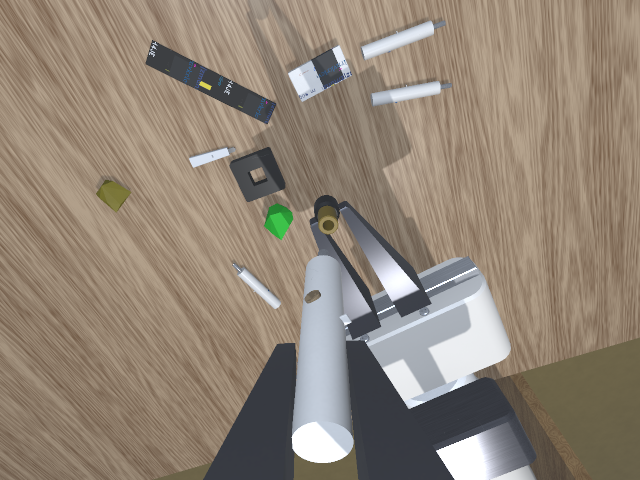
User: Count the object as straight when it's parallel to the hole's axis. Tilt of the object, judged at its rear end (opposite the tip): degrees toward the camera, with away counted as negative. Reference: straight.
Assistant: -1.7°
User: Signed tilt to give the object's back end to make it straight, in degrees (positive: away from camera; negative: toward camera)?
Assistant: -1.7°
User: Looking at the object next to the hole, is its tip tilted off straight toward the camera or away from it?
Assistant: Its tip is tilted off toward the camera.
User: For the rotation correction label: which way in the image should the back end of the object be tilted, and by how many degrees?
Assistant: Right, 2.2°
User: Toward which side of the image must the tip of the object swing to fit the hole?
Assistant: Left
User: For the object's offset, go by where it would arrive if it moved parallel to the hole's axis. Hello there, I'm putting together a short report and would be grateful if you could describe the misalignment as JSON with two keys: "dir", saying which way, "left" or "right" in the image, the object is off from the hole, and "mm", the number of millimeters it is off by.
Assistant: {"dir": "left", "mm": 3}
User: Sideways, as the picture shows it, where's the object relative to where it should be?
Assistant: Too far left
